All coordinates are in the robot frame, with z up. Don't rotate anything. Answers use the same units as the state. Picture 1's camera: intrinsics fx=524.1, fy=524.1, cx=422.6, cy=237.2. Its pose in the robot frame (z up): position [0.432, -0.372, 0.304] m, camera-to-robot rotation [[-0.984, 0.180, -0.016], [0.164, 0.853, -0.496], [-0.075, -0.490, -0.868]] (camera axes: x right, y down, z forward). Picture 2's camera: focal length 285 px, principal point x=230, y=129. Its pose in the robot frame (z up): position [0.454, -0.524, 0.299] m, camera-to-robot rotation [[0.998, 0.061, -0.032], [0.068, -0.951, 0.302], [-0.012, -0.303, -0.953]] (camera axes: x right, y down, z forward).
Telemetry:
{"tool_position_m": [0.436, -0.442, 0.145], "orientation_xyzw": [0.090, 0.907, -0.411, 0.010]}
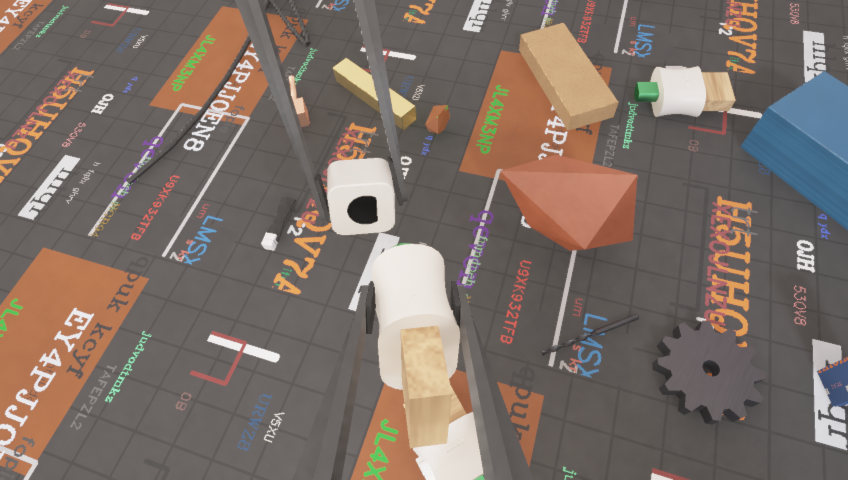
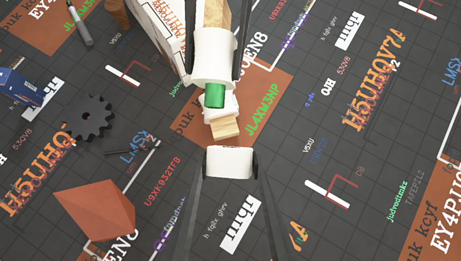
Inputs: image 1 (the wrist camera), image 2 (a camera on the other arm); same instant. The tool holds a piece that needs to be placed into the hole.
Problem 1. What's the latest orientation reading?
[0.090, 0.907, -0.411, 0.010]
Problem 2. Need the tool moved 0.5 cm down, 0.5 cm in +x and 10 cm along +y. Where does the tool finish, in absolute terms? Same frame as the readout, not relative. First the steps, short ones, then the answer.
Now at [0.436, -0.442, 0.145]
Move by [0.005, 0.100, -0.005]
x: 0.436 + 0.005 = 0.441
y: -0.442 + 0.100 = -0.342
z: 0.145 - 0.005 = 0.140
Final answer: [0.441, -0.342, 0.140]
